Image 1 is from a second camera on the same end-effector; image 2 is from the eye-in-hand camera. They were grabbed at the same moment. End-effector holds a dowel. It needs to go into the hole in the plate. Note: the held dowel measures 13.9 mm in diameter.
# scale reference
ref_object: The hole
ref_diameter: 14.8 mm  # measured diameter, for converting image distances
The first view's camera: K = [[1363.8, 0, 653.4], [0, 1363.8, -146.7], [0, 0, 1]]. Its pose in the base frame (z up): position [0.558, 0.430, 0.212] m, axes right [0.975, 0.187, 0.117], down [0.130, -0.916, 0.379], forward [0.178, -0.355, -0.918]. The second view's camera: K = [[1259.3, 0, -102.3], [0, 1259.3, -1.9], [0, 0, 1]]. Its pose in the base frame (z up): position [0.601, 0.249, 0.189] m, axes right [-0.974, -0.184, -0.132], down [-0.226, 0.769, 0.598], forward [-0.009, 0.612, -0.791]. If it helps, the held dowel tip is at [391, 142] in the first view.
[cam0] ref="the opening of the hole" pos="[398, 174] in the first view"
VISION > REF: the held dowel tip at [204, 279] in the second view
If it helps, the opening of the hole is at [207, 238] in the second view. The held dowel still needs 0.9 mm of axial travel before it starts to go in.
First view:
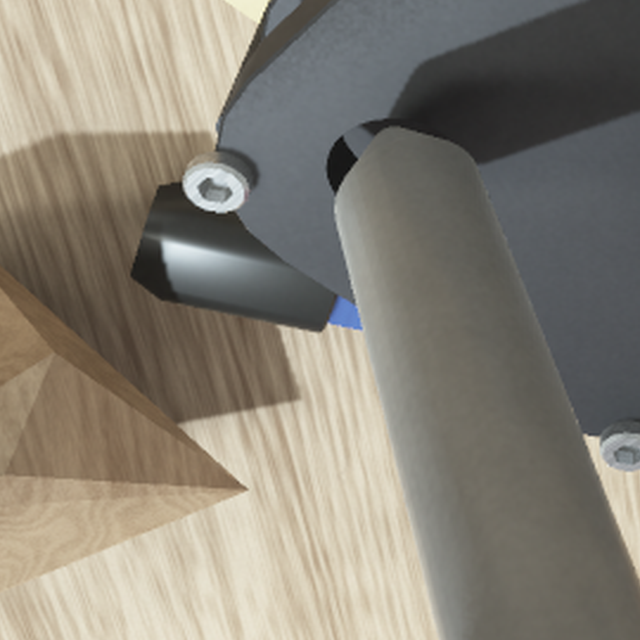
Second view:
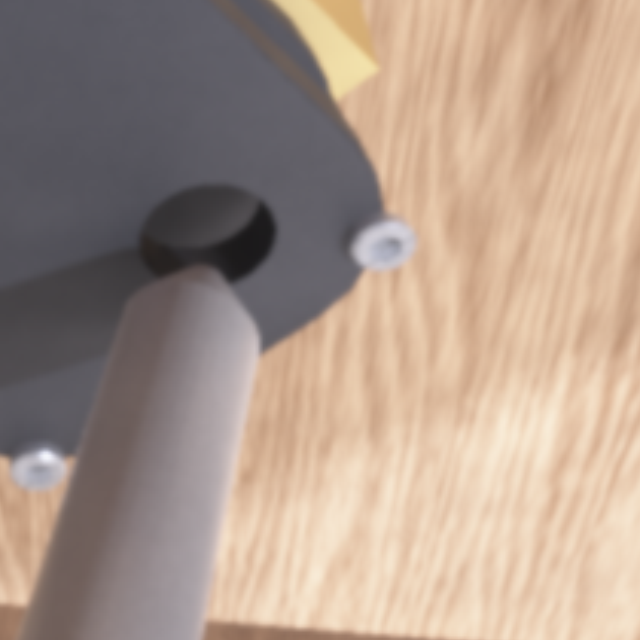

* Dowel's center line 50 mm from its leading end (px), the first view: [532, 585]
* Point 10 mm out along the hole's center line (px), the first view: [380, 247]
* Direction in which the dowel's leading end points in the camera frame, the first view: [-0.35, -0.44, 0.82]
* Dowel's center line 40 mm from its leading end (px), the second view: [119, 597]
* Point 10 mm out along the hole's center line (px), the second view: [227, 304]
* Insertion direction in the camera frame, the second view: [0.01, -0.50, 0.87]
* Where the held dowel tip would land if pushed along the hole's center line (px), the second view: [202, 273]
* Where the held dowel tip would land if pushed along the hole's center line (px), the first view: [393, 136]
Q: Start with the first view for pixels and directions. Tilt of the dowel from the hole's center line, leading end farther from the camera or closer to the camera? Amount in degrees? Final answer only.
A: Farther, 8°
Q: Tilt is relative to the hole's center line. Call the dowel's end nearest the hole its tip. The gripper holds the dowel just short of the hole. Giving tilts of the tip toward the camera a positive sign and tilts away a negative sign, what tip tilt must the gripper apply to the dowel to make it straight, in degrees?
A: +8°
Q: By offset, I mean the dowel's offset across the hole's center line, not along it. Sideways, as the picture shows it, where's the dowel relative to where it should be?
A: Too far left
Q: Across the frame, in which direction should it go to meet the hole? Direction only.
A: right
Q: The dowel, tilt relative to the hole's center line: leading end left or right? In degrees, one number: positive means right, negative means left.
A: -20
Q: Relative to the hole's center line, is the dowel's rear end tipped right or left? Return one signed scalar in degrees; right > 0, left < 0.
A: +20
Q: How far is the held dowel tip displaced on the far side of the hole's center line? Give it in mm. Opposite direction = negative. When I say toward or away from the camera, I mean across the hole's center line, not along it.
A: -4.8
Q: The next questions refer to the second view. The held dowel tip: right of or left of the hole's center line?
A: Left
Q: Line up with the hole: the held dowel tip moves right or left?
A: Right
